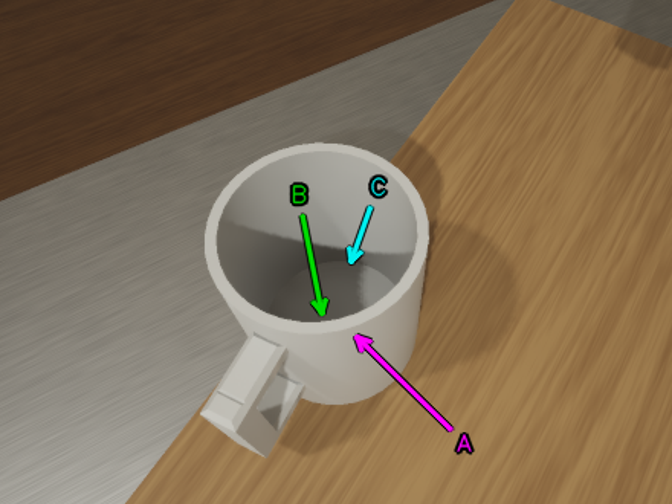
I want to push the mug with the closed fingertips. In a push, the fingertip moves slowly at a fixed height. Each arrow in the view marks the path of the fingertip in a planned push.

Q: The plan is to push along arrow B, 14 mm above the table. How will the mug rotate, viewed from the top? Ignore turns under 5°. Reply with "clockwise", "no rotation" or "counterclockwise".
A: no rotation
